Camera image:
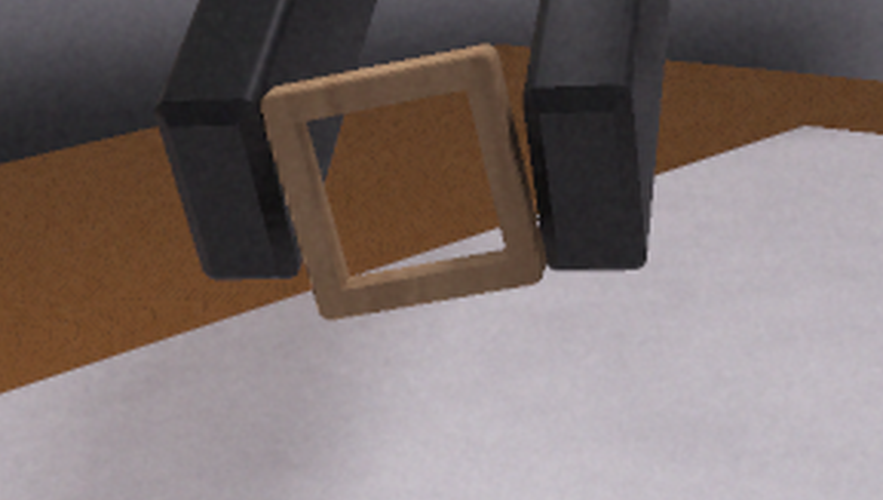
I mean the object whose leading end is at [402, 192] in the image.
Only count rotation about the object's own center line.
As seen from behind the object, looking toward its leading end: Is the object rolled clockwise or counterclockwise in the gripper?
clockwise

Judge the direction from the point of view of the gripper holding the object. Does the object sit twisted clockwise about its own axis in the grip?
yes

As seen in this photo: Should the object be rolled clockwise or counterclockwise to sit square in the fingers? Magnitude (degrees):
clockwise, 8.8°
